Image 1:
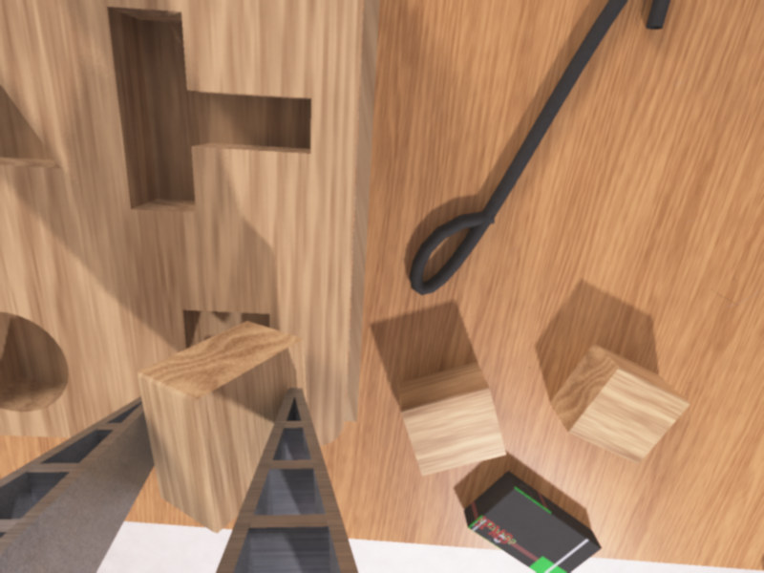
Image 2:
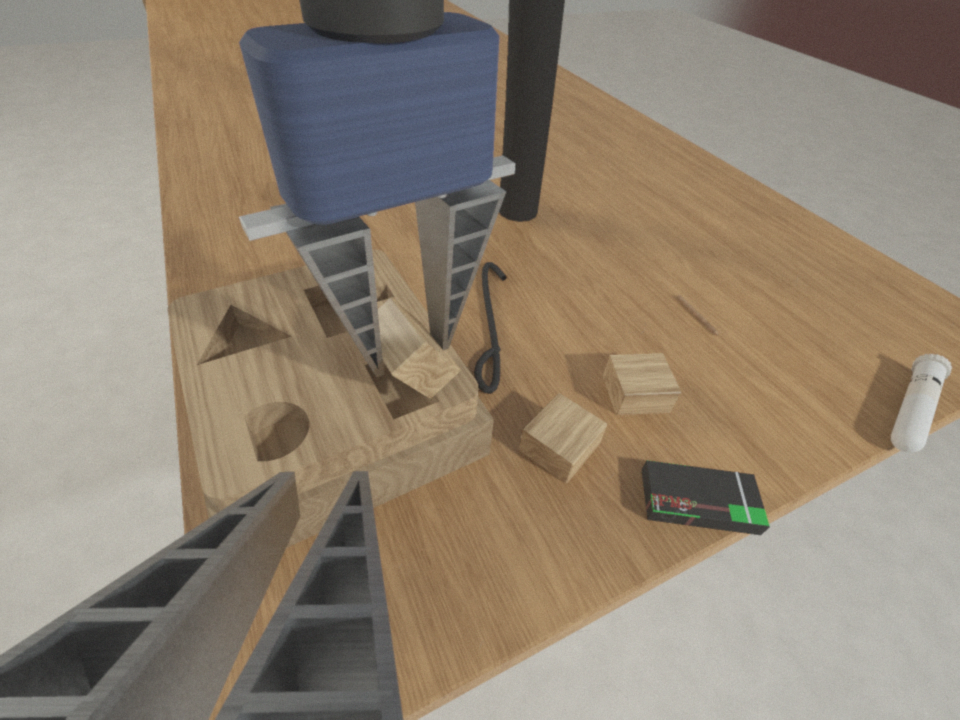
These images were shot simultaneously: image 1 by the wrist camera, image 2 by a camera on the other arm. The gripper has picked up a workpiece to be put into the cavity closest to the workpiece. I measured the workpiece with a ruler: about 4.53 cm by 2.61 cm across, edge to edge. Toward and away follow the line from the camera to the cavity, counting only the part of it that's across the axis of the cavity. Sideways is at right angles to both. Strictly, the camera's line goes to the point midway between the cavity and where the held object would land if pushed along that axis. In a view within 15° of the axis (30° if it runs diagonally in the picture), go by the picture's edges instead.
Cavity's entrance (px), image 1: (229,372)
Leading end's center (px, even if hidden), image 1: (280,385)
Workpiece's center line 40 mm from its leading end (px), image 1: (184,448)
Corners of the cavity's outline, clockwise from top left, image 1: (182,309), (269,313), (271,429), (193,426)
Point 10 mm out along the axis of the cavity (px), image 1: (221,387)
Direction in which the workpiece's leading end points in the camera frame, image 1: [0.53, -0.28, 0.80]
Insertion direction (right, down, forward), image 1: [-0.02, -0.34, 0.94]
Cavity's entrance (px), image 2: (400,382)
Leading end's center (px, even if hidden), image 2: (429,361)
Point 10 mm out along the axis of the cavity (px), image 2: (399,372)
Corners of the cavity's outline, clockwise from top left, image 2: (364,365), (407,350), (439,401), (393,419)
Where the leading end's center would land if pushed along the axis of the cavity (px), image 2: (429,371)
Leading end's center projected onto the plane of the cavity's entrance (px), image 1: (284,372)
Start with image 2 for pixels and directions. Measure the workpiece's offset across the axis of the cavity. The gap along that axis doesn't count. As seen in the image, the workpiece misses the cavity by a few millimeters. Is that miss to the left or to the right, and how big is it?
To the right, 18.8 mm
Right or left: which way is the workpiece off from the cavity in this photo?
It's off to the right.
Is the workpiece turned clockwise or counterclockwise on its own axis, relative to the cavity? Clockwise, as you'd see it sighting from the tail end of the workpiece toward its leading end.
Counterclockwise
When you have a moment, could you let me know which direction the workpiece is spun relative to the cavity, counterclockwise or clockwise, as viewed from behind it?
Counterclockwise
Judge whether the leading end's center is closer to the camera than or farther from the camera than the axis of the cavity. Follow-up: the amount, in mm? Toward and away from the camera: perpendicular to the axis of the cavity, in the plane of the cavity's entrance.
Farther, 8.2 mm
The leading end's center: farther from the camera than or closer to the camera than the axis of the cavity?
Farther
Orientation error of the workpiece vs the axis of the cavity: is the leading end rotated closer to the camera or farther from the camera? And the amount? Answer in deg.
Farther, 15 degrees
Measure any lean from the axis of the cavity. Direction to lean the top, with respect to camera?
Away from the camera.
